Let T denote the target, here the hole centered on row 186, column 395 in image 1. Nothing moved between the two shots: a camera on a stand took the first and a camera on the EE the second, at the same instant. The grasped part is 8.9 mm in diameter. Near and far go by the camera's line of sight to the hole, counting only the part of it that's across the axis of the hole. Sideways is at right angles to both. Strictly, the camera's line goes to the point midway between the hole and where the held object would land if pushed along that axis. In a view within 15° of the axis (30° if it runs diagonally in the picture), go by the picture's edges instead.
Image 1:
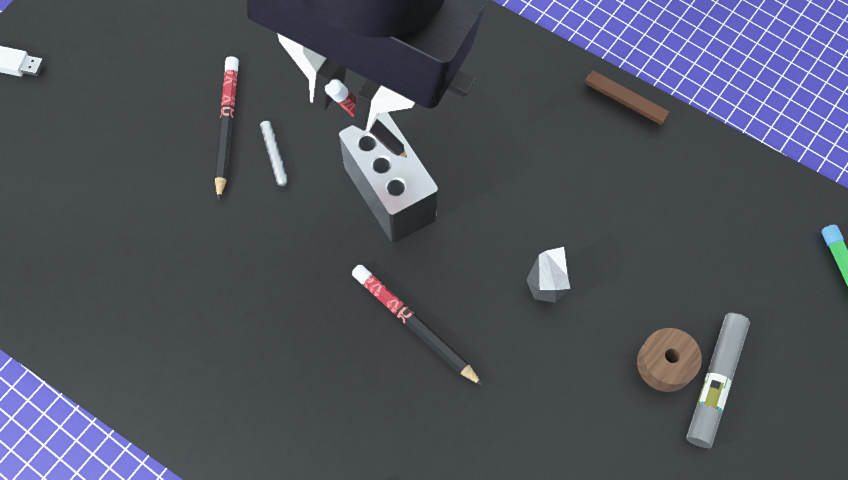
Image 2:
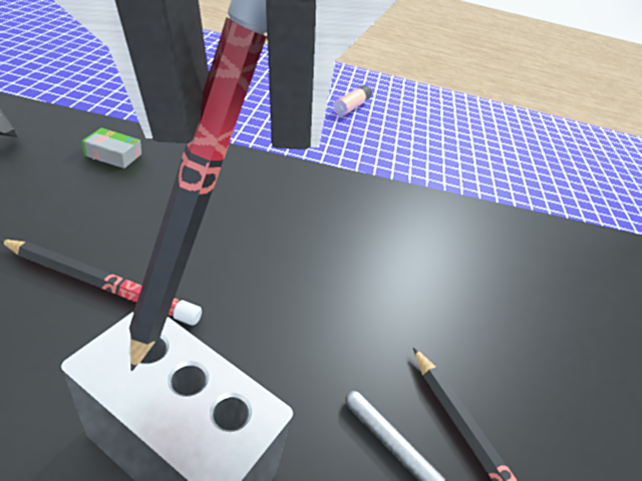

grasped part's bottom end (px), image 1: (406,157)
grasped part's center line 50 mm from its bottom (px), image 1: (375,127)
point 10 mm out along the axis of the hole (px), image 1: (395,179)
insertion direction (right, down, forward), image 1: [0.00, 0.39, 0.92]
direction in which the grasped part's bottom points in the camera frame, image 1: [0.33, 0.26, 0.91]
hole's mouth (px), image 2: (149,347)
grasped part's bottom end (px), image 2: (132,370)
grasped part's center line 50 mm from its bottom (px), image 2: (180,225)
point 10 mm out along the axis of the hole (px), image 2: (146,329)
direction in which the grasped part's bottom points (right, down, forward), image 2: [-0.40, 0.82, 0.40]
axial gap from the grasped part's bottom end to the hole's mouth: 12 mm
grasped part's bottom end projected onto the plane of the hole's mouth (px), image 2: (135,391)
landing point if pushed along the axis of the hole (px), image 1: (406,165)

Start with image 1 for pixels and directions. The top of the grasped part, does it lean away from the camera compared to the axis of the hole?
no

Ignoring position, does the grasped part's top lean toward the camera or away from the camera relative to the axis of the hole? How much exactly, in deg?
toward, 6°

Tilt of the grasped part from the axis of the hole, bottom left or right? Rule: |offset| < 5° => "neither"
right

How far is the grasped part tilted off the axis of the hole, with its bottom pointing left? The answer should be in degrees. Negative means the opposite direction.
-20

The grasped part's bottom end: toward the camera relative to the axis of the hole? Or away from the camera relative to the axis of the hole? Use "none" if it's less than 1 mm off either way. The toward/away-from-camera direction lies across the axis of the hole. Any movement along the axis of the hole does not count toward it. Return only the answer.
away

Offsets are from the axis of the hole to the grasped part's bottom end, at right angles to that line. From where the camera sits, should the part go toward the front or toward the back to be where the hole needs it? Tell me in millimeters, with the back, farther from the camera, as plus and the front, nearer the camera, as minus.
-14 mm

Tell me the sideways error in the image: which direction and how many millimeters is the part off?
Right, 7 mm

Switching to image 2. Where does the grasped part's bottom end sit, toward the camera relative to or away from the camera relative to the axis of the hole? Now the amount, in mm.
toward, 15 mm
